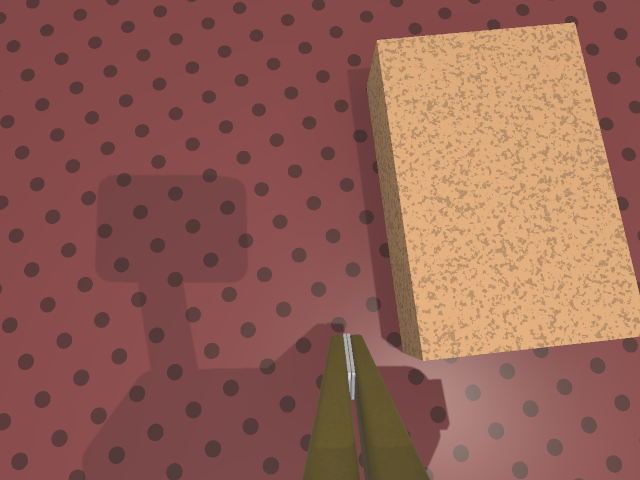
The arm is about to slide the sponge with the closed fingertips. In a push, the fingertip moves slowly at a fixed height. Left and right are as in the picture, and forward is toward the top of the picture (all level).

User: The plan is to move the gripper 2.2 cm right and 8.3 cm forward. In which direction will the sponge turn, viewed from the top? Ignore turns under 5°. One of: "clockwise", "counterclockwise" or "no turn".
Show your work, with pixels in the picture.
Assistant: The push goes from (346, 345) to (405, 109).
In the picture, it goes mostly up.
The center of mass is at (486, 192).
The push's line passes left of the center of mass.
Pushing up, left of the center of mass, turns it clockwise.
Answer: clockwise

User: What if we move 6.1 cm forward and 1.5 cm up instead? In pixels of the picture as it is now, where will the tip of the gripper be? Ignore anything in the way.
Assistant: (347, 151)

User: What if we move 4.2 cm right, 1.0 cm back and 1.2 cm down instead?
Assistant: (463, 373)
